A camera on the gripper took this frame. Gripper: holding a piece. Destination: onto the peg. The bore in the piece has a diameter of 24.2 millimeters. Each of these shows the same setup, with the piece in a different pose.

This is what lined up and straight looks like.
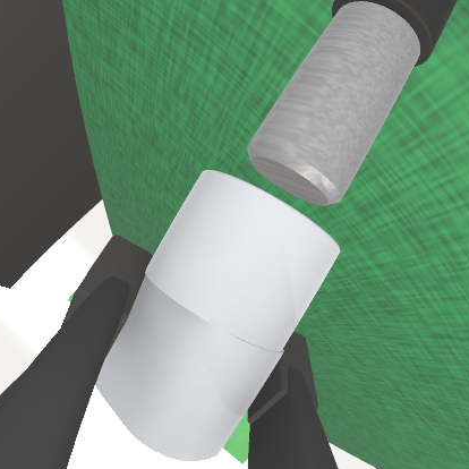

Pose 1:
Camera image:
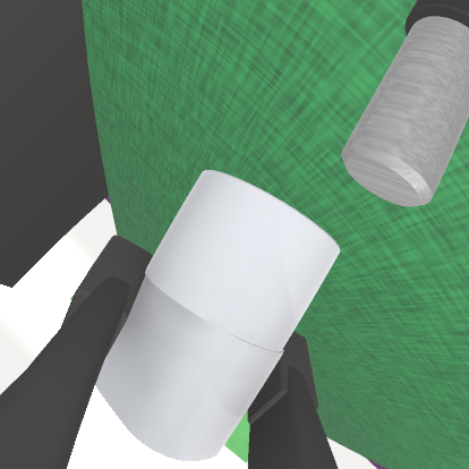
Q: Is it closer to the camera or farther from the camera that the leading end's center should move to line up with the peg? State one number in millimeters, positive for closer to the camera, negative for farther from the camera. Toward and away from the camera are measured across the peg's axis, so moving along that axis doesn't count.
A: -2.5

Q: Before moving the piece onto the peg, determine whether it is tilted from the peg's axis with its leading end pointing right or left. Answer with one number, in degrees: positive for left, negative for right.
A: 0

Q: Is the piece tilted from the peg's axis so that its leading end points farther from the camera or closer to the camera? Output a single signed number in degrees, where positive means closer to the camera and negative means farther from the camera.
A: 0

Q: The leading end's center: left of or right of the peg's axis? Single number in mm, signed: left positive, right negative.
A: 17.5

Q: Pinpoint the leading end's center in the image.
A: (271, 211)

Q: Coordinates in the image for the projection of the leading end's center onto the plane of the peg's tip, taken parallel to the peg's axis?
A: (314, 139)

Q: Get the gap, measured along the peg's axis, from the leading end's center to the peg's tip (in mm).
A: 18.8 mm

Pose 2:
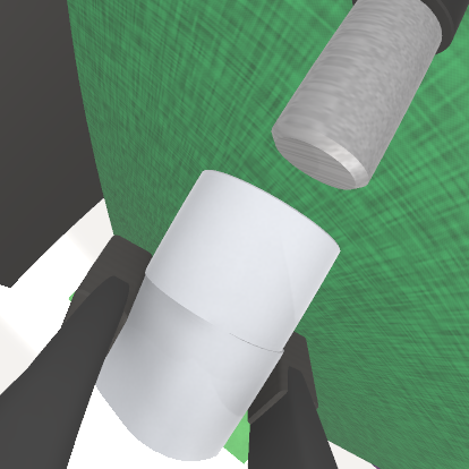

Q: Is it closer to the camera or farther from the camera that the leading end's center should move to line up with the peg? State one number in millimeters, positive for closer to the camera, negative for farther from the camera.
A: 3.1

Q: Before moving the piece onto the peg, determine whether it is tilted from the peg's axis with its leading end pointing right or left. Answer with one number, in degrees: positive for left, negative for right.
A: 0

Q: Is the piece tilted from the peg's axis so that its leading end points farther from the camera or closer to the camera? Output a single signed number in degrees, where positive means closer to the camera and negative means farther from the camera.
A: 0

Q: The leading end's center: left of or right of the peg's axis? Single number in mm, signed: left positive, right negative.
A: 2.7

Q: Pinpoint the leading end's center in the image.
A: (271, 211)

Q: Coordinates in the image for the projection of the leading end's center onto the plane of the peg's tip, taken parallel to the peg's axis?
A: (301, 161)

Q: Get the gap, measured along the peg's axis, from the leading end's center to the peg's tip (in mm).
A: 12.7 mm

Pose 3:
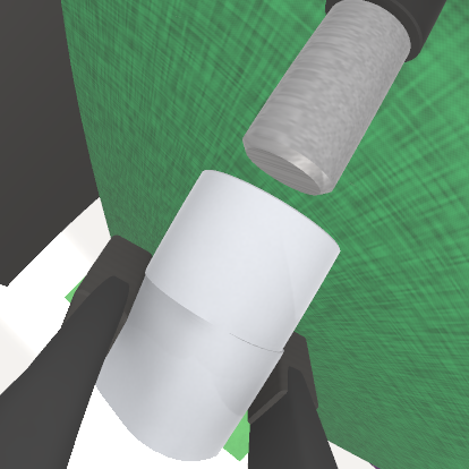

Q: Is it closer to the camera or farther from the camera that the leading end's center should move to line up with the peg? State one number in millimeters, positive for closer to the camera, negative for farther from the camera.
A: -2.9

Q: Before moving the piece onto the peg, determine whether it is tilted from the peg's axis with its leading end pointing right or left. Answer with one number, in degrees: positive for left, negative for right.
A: 0

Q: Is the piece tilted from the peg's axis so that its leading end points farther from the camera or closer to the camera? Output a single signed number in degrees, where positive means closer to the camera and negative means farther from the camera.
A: 0

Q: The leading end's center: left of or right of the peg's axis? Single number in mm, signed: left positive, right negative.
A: -2.2

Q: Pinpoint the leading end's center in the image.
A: (271, 211)

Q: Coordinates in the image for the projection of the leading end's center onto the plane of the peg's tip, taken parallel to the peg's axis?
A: (293, 174)

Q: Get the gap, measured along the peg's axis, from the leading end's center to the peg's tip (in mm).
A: 9.4 mm

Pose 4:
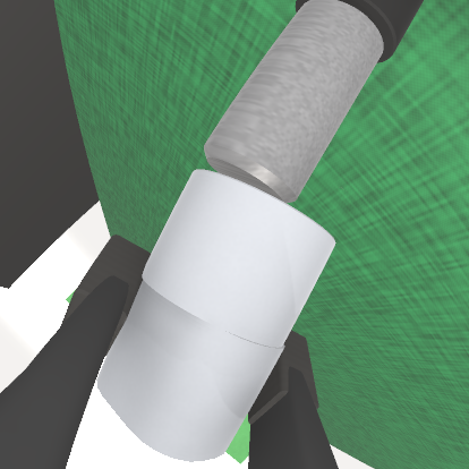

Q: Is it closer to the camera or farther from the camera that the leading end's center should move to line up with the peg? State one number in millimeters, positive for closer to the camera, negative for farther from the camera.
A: -1.6

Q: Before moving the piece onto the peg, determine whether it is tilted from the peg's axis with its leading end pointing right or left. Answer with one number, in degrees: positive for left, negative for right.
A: 3

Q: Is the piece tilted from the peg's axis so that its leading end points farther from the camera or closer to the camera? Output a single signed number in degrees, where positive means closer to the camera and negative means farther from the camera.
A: 0

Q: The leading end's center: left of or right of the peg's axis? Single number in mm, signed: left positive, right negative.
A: -6.3

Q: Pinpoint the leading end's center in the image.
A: (264, 207)

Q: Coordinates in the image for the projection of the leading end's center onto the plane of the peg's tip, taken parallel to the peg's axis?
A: (271, 195)

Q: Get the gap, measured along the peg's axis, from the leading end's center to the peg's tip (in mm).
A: 2.9 mm

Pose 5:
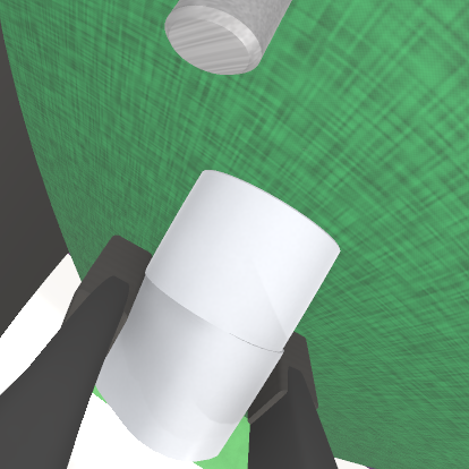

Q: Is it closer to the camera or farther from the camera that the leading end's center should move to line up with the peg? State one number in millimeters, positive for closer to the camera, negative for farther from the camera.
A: 4.9

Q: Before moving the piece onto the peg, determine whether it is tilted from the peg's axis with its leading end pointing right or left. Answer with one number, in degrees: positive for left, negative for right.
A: -8

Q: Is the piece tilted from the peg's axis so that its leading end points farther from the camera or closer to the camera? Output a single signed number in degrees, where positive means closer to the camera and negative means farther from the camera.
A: 8

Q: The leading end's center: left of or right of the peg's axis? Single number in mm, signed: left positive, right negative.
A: -26.4

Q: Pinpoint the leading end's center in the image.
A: (271, 211)

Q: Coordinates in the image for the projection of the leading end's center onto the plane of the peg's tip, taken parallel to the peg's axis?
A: (312, 106)

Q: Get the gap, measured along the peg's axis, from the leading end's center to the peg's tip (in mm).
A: 27.6 mm

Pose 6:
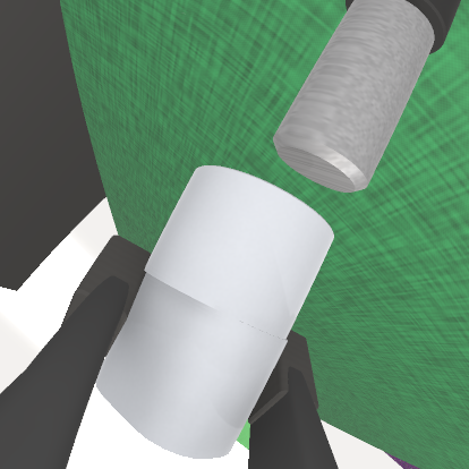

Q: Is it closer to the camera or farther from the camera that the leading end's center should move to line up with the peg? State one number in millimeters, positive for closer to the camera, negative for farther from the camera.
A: 1.4

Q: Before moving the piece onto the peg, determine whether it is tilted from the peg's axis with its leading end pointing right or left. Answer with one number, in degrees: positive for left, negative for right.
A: 2

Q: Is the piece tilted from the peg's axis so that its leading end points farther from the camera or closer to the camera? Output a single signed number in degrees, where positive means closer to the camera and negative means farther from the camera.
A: -7

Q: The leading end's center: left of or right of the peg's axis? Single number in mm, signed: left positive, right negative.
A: 6.2

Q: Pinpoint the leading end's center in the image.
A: (263, 205)

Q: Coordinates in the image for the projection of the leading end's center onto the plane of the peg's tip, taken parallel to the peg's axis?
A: (289, 158)

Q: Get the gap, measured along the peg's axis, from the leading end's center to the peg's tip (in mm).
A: 12.0 mm

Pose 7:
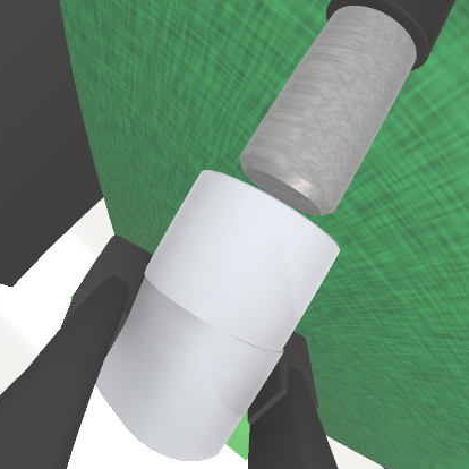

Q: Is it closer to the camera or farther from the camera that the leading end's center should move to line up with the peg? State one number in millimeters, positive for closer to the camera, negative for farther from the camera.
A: 0.0

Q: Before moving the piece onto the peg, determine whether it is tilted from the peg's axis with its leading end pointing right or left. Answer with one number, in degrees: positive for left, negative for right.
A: 0

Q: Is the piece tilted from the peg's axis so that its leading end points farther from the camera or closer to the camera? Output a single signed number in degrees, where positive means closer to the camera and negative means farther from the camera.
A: 0

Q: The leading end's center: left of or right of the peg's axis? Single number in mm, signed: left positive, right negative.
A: 0.1

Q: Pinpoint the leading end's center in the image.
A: (270, 211)

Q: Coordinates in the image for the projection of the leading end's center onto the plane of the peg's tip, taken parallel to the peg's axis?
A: (281, 192)

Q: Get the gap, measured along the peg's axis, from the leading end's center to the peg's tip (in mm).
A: 4.7 mm
